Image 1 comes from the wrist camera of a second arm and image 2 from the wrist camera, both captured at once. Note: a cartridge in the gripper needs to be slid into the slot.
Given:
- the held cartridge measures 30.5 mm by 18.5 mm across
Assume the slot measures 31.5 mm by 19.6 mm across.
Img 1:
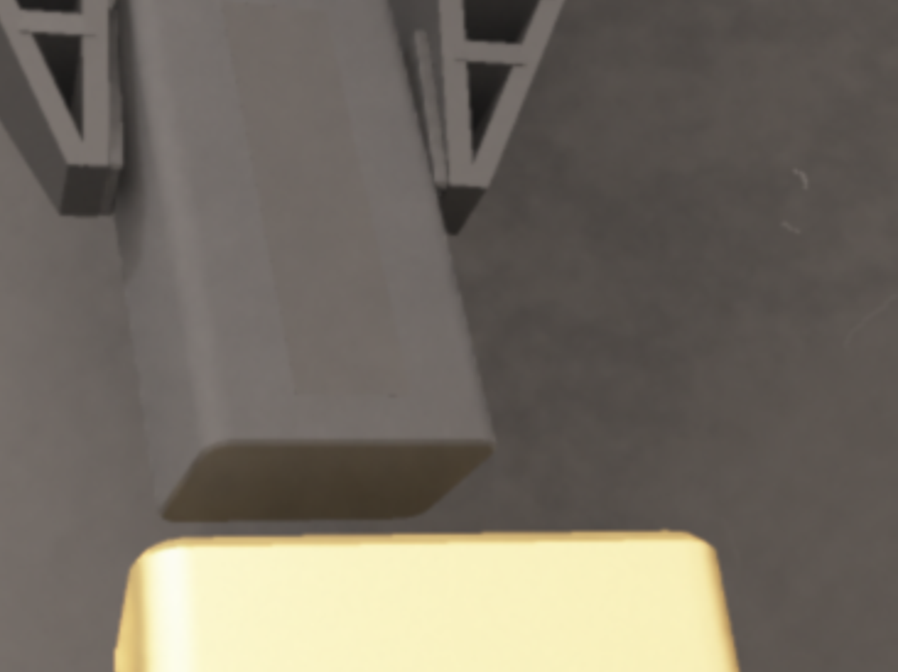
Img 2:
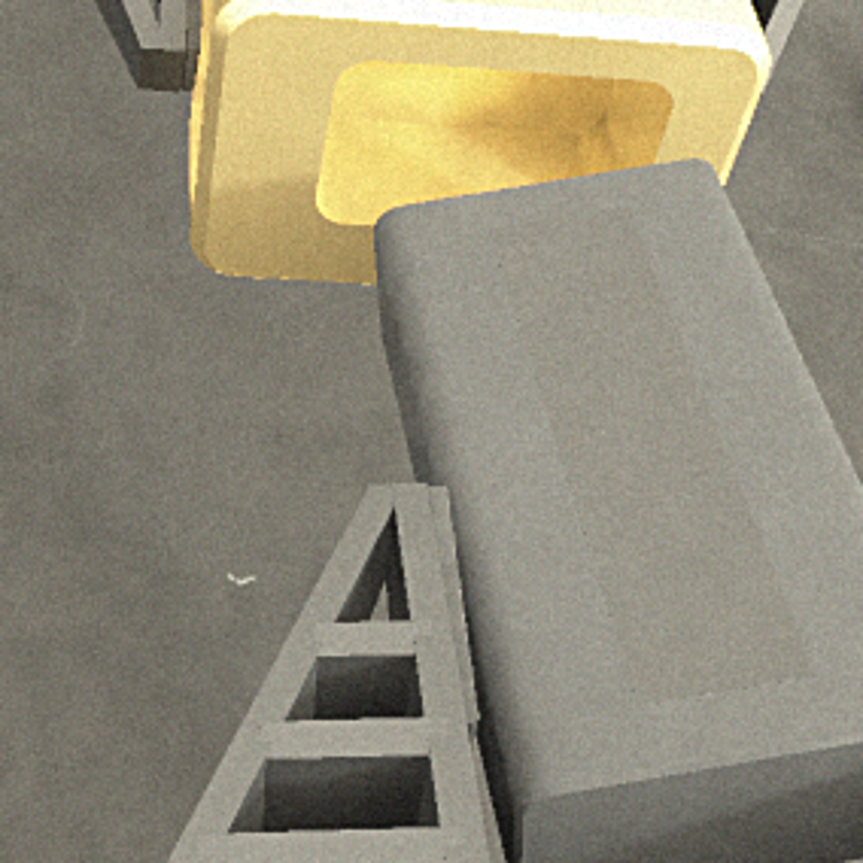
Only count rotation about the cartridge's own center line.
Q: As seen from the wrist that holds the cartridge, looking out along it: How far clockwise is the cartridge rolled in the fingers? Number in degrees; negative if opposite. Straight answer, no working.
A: -7
